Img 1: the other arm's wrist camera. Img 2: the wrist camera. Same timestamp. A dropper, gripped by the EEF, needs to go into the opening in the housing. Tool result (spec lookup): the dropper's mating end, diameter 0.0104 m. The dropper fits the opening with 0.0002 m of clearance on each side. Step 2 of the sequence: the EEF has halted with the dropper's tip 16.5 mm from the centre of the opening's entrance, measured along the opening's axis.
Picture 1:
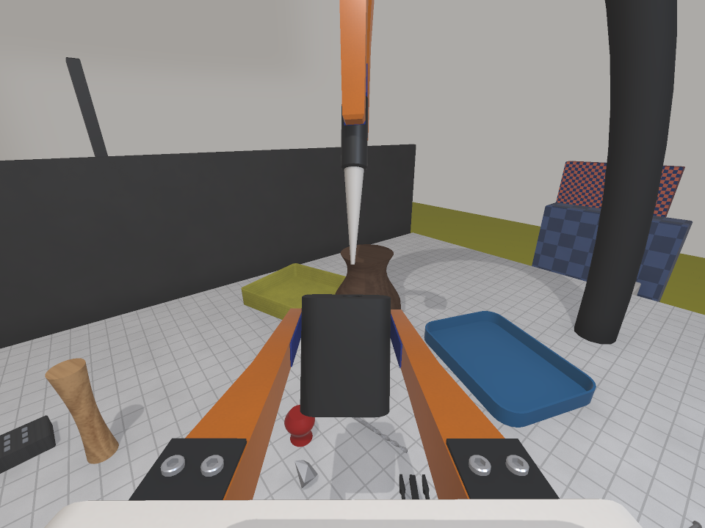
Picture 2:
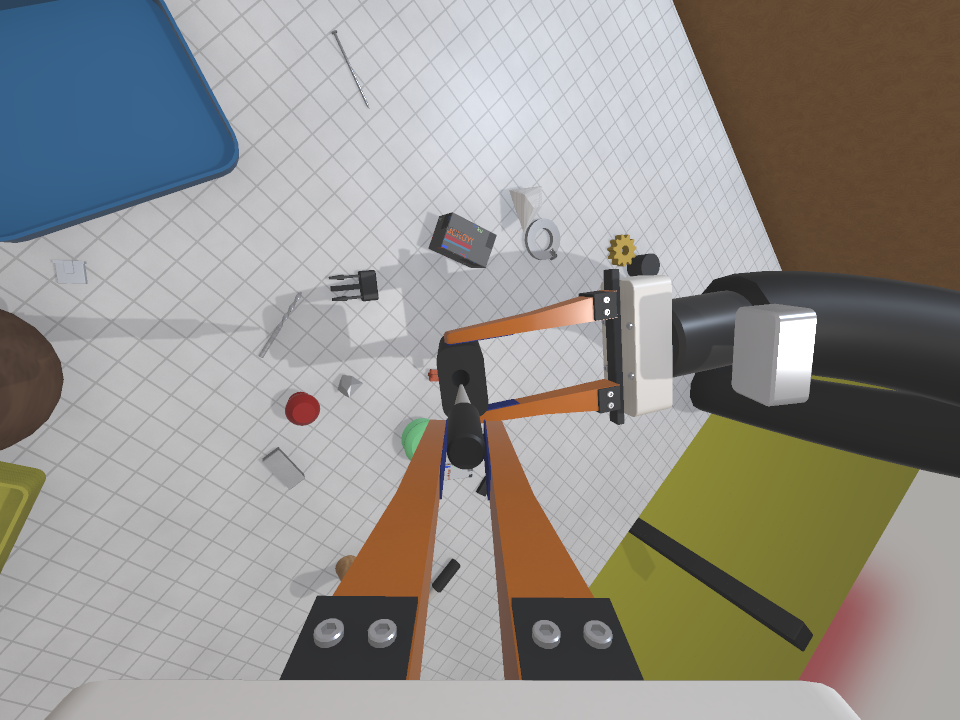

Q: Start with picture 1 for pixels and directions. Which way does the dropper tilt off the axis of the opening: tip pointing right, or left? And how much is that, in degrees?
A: 0.0°
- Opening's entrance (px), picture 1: [352, 296]
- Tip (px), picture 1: [352, 264]
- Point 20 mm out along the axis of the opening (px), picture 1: [352, 257]
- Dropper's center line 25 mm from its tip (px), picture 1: [353, 216]
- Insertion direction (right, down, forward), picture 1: [-0.01, 1.00, -0.02]
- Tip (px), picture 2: [461, 386]
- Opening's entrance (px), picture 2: [460, 378]
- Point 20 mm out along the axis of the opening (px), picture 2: [461, 387]
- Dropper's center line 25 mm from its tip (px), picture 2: [462, 399]
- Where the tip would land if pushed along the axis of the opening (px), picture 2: [460, 378]
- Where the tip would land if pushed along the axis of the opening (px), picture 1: [352, 296]

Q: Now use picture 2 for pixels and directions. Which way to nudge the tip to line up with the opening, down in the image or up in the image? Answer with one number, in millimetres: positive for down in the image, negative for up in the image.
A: 0.0
